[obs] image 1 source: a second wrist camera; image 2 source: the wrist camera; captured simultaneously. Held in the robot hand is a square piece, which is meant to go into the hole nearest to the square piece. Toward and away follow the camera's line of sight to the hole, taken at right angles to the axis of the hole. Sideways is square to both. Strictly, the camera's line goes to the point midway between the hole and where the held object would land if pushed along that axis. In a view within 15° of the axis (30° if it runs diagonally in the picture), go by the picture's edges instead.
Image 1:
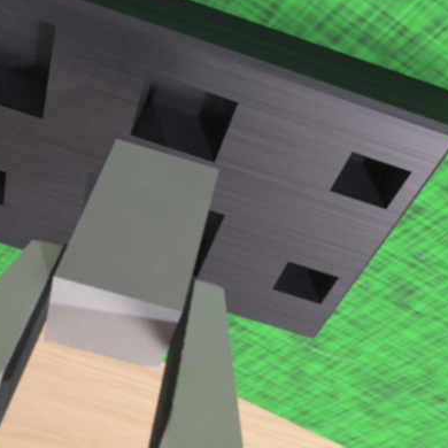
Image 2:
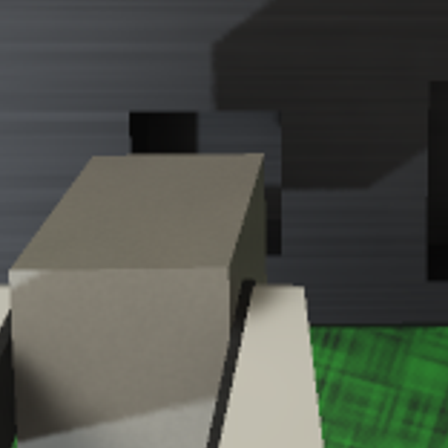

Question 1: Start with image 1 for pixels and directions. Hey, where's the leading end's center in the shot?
(158, 187)
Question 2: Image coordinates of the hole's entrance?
(182, 119)
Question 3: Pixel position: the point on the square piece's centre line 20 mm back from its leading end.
(132, 259)
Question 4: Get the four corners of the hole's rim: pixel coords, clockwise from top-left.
(146, 71), (238, 102), (214, 162), (129, 135)
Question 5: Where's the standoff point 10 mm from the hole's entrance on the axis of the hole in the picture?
(172, 146)
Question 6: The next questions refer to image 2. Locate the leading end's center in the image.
(181, 236)
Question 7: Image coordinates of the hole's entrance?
(206, 183)
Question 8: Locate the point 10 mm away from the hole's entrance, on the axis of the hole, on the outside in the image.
(196, 208)
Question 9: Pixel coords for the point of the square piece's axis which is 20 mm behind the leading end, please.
(151, 305)
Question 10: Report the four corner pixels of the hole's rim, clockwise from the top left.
(129, 110), (281, 110), (281, 255), (131, 256)
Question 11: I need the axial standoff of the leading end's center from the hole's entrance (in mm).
22
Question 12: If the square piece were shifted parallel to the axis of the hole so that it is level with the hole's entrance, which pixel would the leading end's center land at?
(204, 177)
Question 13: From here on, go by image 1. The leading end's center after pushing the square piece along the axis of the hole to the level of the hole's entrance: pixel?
(182, 122)
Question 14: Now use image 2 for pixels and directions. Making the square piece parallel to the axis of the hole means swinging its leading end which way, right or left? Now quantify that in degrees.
1° left
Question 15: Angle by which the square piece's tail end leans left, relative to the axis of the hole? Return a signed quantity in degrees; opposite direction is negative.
+1
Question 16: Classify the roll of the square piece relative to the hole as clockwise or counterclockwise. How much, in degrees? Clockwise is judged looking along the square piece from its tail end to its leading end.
1° counterclockwise
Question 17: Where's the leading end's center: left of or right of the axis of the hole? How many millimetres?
1 mm left
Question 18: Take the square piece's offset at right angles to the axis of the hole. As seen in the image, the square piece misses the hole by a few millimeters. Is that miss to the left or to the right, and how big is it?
To the left, 1 mm
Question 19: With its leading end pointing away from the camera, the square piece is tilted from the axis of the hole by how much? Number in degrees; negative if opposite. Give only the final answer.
-1
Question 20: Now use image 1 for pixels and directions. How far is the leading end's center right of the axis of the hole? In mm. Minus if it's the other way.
0
